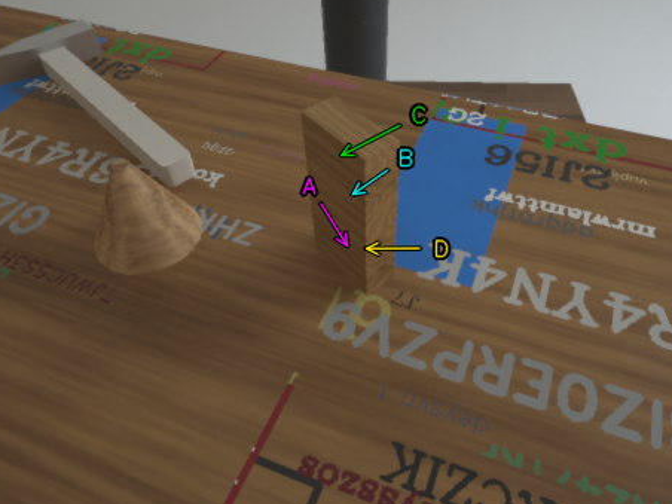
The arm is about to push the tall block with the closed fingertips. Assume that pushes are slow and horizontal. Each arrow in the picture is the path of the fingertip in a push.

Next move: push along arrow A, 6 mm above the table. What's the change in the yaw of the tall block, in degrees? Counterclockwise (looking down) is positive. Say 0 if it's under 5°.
0
